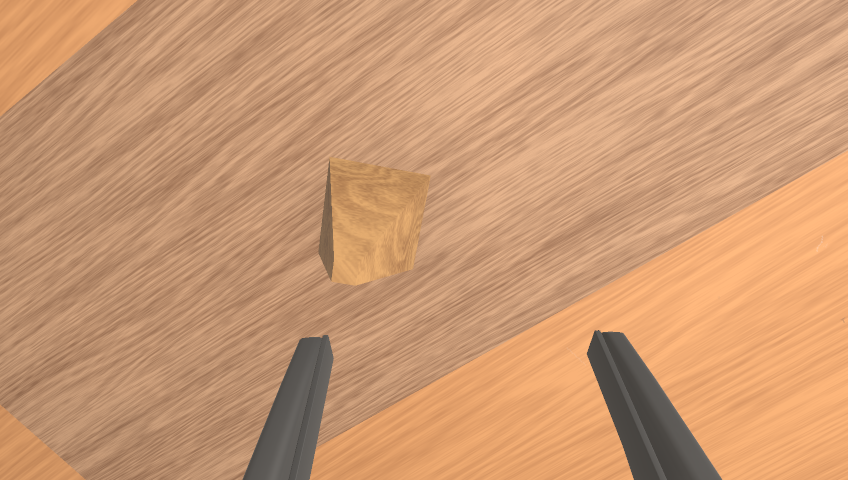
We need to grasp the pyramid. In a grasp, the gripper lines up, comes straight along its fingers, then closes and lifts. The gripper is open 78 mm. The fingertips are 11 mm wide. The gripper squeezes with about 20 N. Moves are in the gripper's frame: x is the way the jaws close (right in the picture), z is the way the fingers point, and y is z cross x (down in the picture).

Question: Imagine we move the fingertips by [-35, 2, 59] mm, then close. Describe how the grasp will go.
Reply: It's held firmly, and lifts cleanly.

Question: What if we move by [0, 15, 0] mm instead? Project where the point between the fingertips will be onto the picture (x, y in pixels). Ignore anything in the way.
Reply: [458, 373]

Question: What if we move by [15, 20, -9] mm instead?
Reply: [508, 408]

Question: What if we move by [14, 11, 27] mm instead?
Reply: [492, 303]

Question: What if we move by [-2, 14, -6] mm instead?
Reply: [454, 388]

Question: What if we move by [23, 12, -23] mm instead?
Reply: [550, 437]

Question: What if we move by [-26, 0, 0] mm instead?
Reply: [372, 345]

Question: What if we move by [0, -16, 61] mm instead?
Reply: [449, 194]
